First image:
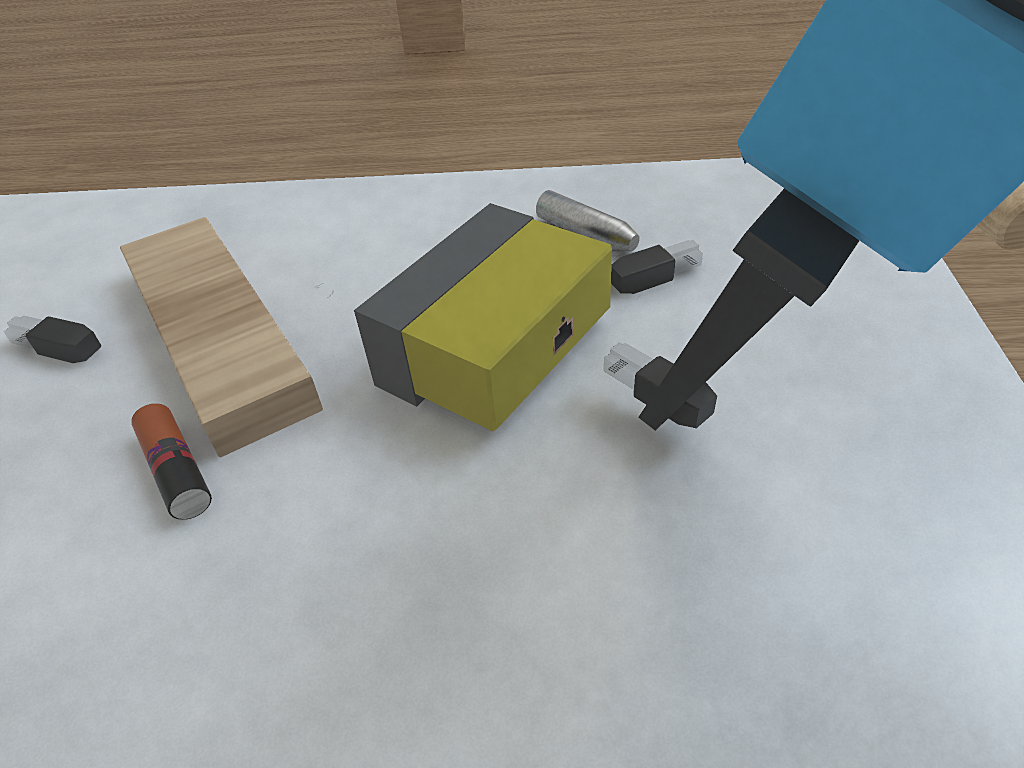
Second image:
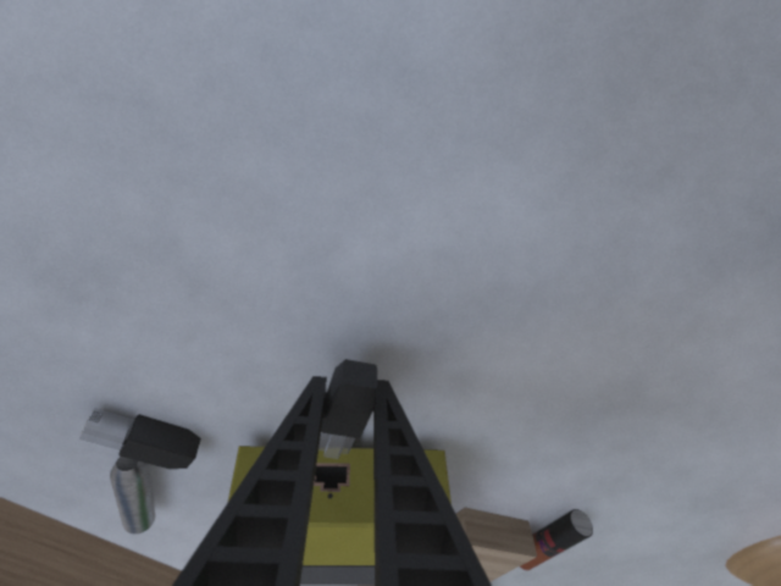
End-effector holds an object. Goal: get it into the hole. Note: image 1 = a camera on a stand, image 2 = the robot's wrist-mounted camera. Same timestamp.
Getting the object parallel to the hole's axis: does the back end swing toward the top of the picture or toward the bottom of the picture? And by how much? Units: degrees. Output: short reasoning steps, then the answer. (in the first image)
Leading end at [613, 356]
30 mm back along its center line: [680, 396]
If it were straight, that would be at [689, 386]
The difference has a component of 12.1 px toward the bottom of the picture
At about 2.9 px/mm, that's 12.1 / 2.9 = 4.2 mm
Its back end leans asin(4.2 / 30) = 8° that way, so its leading end points toward the top of the picture
So: up, 8 degrees
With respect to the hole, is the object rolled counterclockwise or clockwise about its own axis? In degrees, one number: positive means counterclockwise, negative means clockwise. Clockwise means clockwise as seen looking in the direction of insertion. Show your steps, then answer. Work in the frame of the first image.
Across its leading end, its midline runs from [603, 364] to [624, 349]
Matched to the hole, that would run from [603, 364] to [624, 348]
So it's rolled about 2° clockwise
So: -2
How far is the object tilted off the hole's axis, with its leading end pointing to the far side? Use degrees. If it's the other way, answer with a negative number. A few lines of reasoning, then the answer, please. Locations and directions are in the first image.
If it were straight, the object would be seen about 69° from end-on
It's seen about 62° from end-on
Its back end leans 69 - 62 = 7° to the near side, so its leading end points to the far side
So: 7
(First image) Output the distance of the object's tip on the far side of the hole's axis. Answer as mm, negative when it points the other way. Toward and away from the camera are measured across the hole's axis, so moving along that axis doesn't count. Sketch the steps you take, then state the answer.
The first image: leading end at [613, 356], hole at [563, 336]
The second image: leading end at [332, 443], hole at [331, 474]
Let g be the gap along the axis, d the offset away from the first image's camera, and s the offset downward in the first image
s ≈ 0.1 mm
In the first image it looks 19.9 mm out along the axis: 0.91 g + 0.42 d = 19.9
In the second image it looks 0.0 mm across the axis (right is positive): -0.68 d + 0.74 s = 0.0
Solving: g = 21.8 mm, d = 0.1 mm
So: 0.1
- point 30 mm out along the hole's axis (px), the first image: [633, 364]
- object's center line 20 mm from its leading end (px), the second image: [344, 412]
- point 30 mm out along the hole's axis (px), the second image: [332, 431]
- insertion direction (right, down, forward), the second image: [-0.08, 0.73, 0.68]
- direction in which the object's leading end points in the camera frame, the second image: [-0.27, 0.71, 0.65]
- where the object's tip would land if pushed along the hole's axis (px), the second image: [331, 474]
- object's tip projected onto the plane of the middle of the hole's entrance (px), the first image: [563, 336]
